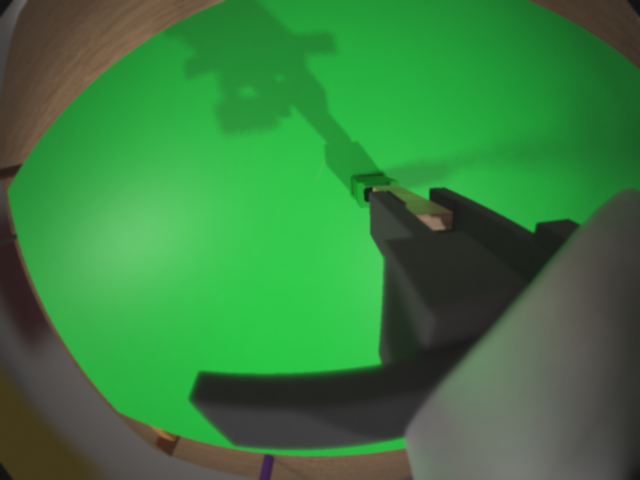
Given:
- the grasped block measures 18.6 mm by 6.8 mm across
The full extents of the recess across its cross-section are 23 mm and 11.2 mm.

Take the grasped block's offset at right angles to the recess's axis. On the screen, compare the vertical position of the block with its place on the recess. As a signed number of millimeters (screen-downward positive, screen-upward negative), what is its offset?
-3.9 mm

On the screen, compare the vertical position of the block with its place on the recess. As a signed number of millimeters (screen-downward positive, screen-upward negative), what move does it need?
+3.9 mm

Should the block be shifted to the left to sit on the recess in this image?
Yes

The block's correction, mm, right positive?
-3.2 mm
